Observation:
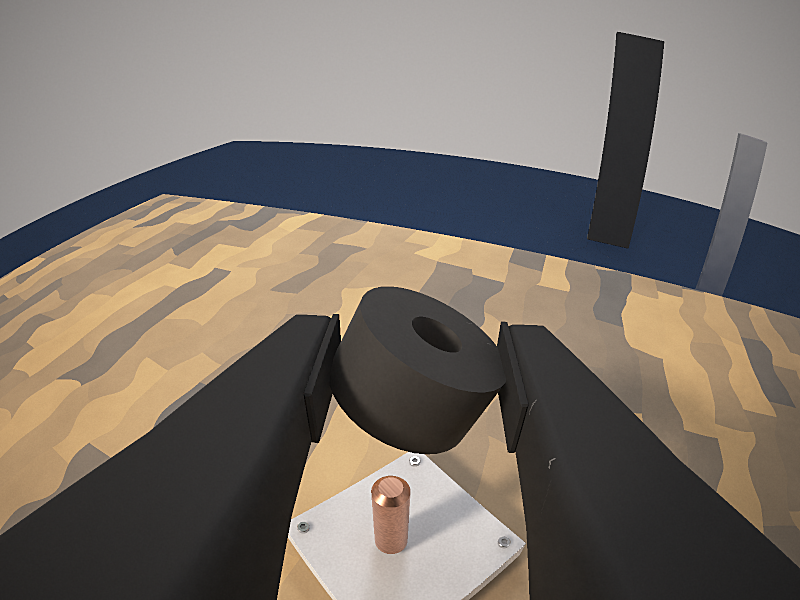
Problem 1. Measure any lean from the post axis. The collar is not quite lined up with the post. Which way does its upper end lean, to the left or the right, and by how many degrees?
To the right, 25°

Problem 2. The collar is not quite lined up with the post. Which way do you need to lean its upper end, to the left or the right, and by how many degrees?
To the left, 25°

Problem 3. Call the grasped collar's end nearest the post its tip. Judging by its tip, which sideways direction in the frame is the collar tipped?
Left

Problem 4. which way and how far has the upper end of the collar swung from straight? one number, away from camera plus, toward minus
+5°

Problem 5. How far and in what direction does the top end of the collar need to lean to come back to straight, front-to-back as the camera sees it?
5° toward the camera

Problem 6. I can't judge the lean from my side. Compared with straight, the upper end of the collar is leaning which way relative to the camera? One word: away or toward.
away

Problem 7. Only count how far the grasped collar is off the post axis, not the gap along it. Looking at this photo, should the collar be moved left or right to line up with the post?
It should be moved left.

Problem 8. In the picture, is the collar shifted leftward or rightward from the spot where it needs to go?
It's shifted rightward.

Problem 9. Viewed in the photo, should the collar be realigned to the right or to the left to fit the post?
Left

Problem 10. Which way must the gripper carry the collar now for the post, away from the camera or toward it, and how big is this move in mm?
Toward the camera, 1.1 mm.

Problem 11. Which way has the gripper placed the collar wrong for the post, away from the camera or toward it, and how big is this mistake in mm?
Away from the camera, 1.1 mm.

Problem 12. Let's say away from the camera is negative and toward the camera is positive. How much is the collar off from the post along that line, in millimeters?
-1.1 mm
